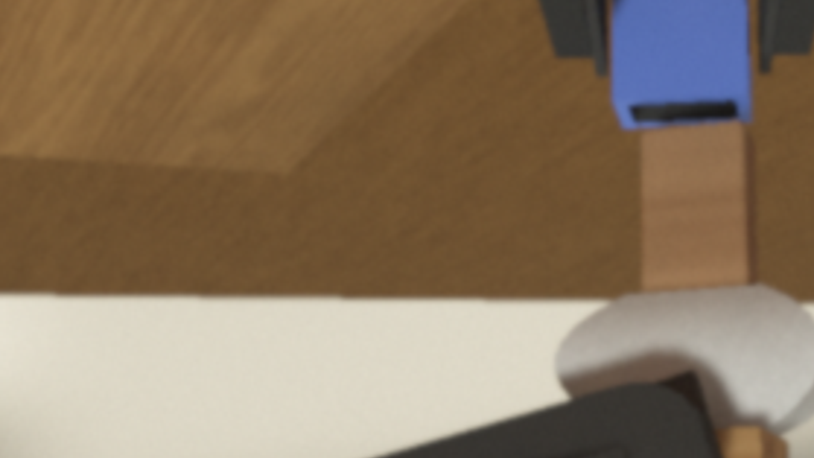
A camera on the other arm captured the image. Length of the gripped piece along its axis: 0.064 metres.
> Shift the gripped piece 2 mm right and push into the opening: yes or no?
No. That move goes the wrong way. Turn the gripped piece 10 deg clockwise, as seen from its back end. Move the gripped piece 2 mm left. Then push it straight in.
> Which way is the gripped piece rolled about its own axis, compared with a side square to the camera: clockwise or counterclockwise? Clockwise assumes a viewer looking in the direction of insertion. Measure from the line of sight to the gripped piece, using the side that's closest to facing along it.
Counterclockwise
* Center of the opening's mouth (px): [684, 111]
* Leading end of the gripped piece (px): [698, 134]
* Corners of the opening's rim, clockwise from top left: [626, 104], [736, 99], [739, 118], [633, 123]
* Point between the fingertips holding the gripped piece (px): [735, 447]
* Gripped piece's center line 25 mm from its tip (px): [702, 355]
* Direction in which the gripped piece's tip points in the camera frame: [-0.02, -0.98, 0.20]
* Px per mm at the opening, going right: 9.0
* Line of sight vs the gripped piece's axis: 71 deg
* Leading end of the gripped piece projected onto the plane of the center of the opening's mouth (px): [697, 111]
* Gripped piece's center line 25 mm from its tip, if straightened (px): [702, 355]
